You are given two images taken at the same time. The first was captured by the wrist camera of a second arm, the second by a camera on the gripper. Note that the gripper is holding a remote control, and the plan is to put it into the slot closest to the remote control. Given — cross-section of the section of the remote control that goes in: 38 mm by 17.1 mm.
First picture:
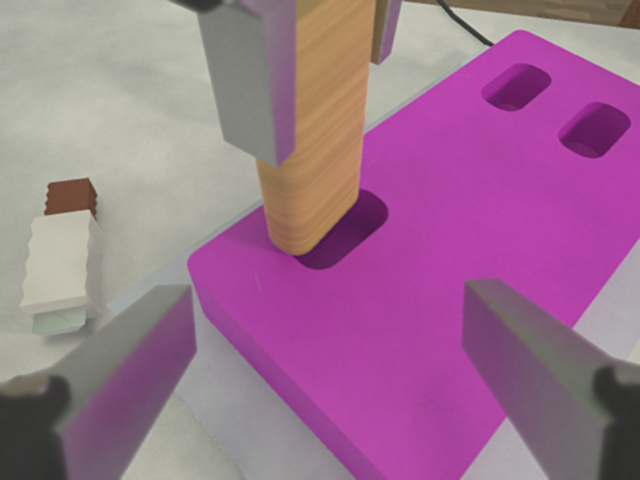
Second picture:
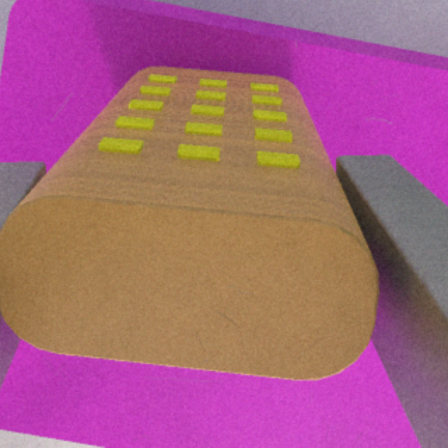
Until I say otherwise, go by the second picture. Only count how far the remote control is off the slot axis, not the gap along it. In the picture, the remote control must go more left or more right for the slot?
More right
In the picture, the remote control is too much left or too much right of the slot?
Too much left
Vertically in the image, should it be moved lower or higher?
Lower
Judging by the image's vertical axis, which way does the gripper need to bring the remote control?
Down
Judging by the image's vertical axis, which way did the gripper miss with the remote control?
Up
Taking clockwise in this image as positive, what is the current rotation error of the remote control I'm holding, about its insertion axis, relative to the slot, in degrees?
-7°
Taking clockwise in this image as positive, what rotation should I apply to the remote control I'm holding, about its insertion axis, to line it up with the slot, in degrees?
+7°
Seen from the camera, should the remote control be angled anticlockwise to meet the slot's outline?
No
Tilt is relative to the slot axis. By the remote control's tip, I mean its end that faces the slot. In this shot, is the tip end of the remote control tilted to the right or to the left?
It's tilted to the right.
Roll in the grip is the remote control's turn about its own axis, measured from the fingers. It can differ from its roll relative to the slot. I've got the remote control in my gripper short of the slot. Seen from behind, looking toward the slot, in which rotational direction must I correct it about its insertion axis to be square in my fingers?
Counter-clockwise
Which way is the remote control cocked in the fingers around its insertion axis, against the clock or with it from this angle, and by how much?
With the clock, 5°
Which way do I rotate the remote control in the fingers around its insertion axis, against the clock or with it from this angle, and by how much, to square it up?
Against the clock, 5°
